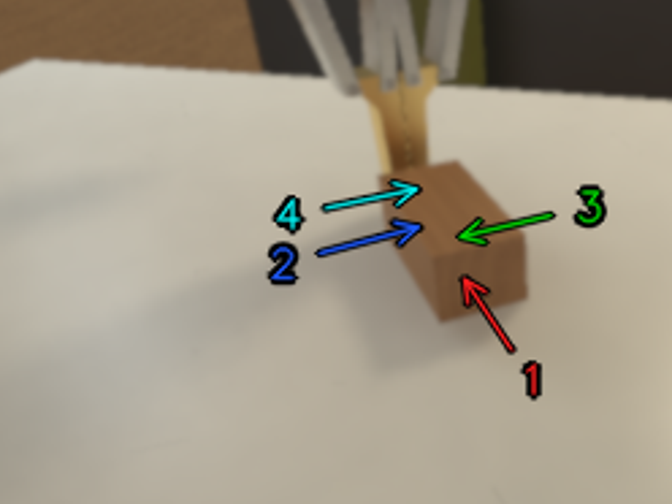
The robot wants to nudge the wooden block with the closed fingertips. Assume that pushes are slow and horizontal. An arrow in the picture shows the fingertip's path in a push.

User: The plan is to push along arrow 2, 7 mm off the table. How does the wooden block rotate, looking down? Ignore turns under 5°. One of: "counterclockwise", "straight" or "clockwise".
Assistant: clockwise
